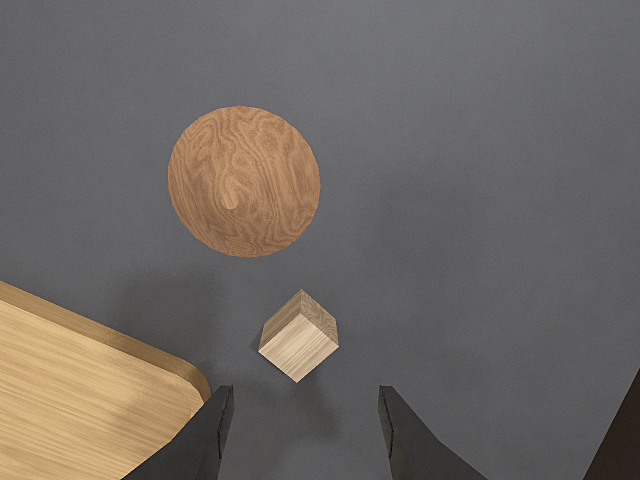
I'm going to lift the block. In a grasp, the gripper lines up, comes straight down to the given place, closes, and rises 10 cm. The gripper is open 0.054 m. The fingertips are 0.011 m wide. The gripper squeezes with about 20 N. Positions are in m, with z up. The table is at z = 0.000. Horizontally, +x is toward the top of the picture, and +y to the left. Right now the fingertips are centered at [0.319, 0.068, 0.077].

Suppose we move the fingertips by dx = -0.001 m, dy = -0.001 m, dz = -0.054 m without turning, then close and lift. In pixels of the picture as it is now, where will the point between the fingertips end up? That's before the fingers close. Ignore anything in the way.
[309, 323]

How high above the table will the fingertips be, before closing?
0.024 m

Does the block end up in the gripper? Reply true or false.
false

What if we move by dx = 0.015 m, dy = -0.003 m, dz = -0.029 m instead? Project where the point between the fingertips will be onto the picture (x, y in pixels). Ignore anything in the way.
[314, 322]

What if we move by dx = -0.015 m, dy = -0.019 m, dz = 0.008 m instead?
[359, 444]
